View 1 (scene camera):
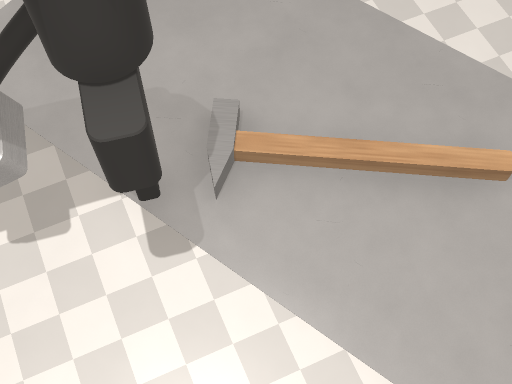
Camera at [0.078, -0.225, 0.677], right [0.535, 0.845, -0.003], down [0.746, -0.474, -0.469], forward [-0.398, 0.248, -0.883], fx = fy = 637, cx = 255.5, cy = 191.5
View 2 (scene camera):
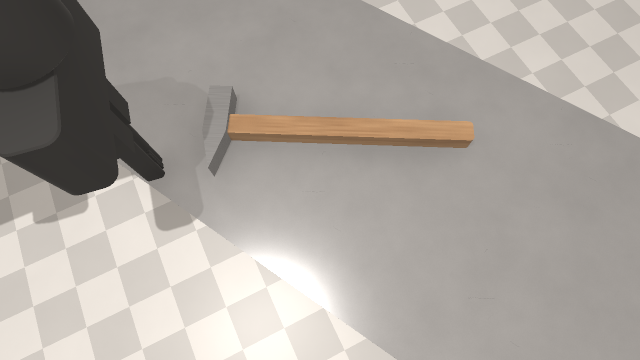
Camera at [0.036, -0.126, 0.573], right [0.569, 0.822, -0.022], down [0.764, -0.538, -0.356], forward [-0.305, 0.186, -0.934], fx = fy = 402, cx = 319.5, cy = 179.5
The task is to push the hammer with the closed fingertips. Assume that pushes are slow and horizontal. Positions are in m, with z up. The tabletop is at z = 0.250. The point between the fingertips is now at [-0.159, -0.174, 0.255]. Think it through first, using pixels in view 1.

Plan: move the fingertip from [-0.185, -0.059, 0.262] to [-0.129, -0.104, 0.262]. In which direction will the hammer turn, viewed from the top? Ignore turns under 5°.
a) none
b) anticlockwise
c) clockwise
Center of mass: [244, 142]
Path: [257, 92] to [246, 169]
Looking along the push, its line passes 0.005 m left of the center of mass.
Pushing on the left turns it clockwise.
Answer: c
